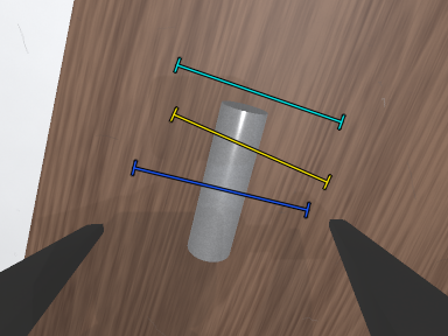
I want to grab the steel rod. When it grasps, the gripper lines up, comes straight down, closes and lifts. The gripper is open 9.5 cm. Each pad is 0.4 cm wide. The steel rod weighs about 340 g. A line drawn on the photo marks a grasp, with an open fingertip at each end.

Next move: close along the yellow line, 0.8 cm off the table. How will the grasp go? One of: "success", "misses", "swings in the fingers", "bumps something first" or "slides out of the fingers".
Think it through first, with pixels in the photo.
Open fingertips: (173, 114) and (327, 182)
Way in: clear.
The fingers overlap it by 1.7 cm from their tips.
Width at the pads: 2.5 cm
Once gripped, the pads press on it head-on.
Weight: about 340 g
Center of mass: (226, 181), 2.3 cm horizontally from the middle of where it's gripped
The pads can hold that.
Answer: success
